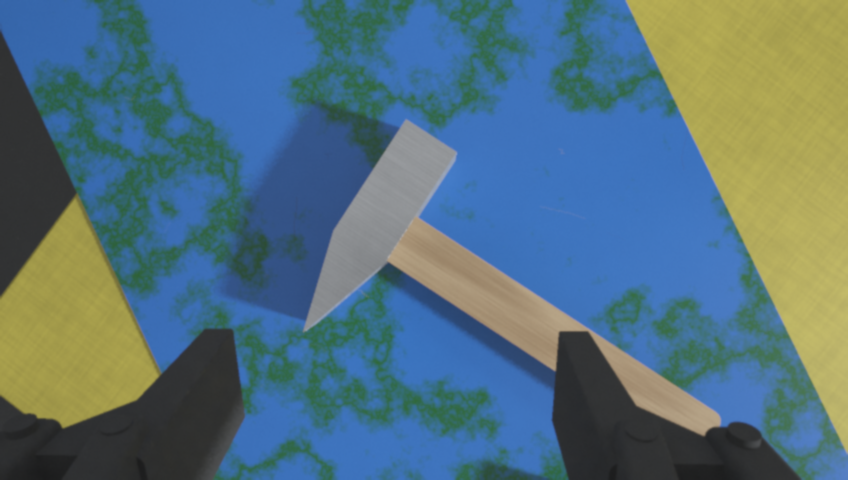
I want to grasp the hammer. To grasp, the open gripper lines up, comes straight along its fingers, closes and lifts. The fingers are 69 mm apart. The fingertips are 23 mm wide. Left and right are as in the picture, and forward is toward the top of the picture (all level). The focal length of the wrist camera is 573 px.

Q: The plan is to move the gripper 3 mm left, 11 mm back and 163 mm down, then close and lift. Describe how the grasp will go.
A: A finger hits the hammer on the way in.

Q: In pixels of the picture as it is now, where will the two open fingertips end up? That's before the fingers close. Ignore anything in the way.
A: [348, 322] and [485, 323]

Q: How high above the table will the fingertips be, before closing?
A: -14 mm
